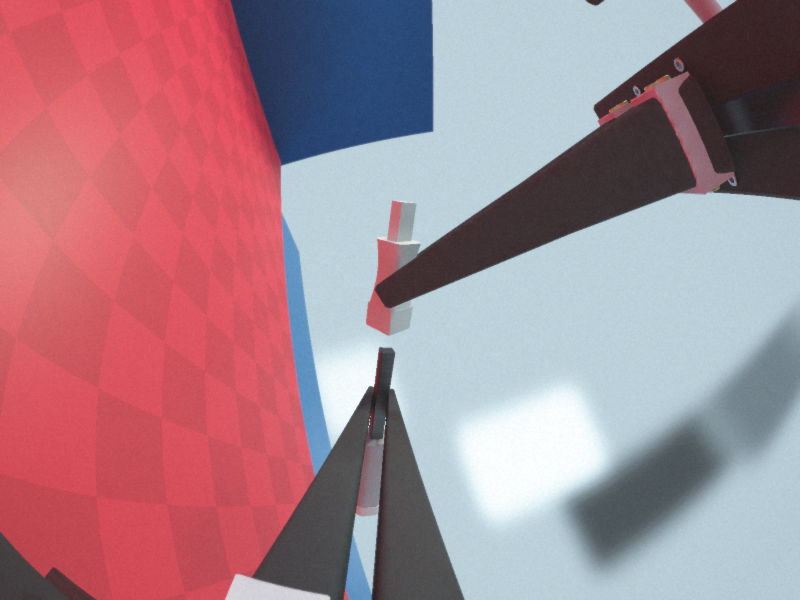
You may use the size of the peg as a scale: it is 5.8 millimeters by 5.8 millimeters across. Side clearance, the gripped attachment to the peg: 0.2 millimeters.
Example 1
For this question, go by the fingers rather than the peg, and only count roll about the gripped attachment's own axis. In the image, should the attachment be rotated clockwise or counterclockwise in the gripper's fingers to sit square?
counterclockwise

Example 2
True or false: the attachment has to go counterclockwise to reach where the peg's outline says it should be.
False.

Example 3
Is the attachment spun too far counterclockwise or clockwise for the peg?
Counterclockwise

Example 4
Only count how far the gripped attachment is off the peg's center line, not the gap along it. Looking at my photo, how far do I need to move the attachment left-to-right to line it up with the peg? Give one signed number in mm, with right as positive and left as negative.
+1.0 mm

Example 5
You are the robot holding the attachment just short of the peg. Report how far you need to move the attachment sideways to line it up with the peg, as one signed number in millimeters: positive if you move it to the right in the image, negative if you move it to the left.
+1.0 mm

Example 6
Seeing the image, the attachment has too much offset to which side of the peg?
The left

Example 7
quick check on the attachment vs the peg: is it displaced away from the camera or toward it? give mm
toward the camera, 5.5 mm

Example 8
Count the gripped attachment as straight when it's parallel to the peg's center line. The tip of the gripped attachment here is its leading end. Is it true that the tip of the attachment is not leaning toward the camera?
Yes
